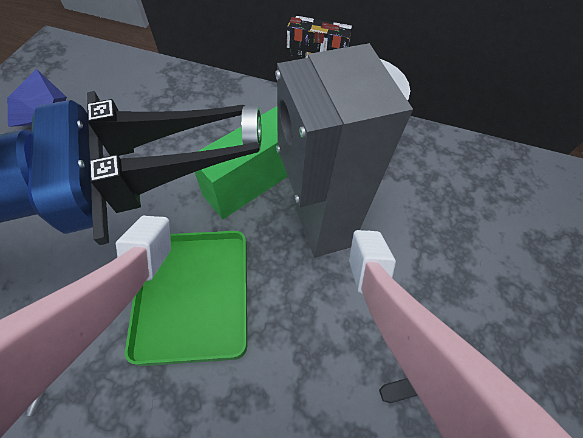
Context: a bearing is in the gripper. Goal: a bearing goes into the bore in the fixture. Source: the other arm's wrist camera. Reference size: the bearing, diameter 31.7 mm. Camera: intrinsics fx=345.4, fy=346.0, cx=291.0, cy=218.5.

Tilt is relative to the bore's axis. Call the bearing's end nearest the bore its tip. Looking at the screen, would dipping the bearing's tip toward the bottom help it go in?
No
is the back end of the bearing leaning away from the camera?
yes
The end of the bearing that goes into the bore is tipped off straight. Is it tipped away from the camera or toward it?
toward
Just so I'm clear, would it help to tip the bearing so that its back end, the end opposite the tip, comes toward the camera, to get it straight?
Yes
